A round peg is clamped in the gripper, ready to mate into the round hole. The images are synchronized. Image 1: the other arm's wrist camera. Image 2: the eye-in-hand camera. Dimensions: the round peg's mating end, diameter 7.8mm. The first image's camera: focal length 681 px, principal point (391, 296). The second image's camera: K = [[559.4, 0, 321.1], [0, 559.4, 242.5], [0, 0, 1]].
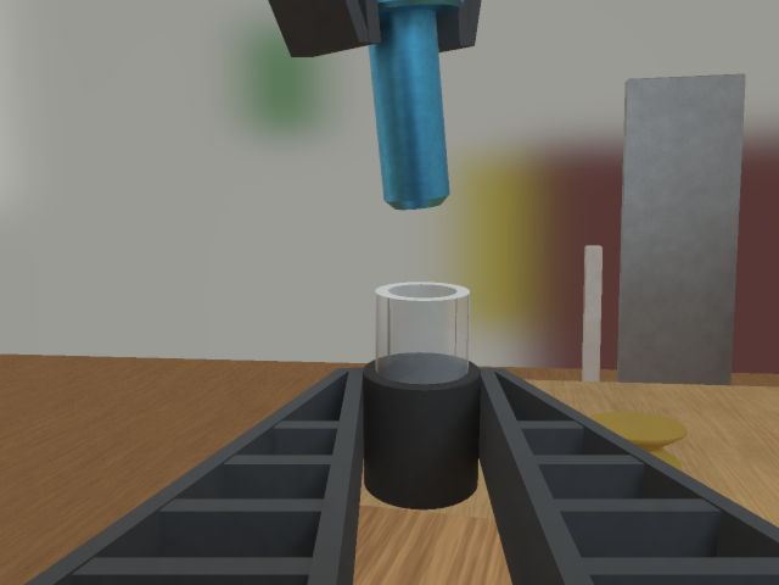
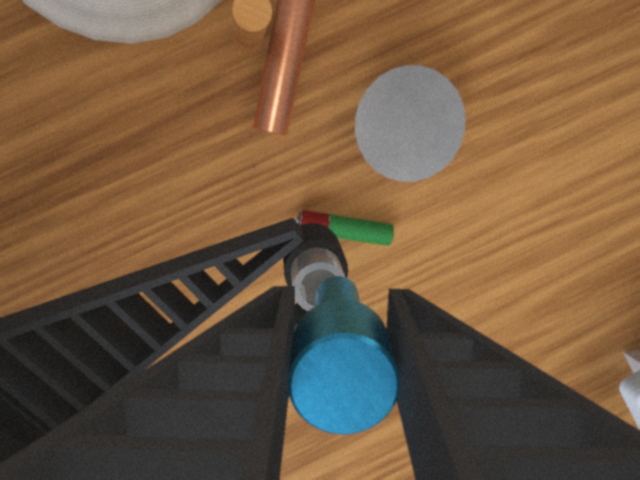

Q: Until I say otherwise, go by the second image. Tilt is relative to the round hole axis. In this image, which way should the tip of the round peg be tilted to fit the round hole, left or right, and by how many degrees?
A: Left, 4 degrees
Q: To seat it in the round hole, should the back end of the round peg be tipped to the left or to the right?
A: right
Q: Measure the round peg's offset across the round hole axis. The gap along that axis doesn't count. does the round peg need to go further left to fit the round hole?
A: yes
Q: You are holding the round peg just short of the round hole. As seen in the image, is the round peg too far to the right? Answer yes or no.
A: Yes
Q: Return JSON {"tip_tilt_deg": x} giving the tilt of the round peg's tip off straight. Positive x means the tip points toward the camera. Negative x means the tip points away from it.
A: {"tip_tilt_deg": -4}
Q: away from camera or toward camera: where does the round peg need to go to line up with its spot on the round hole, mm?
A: away from camera, 1.9 mm
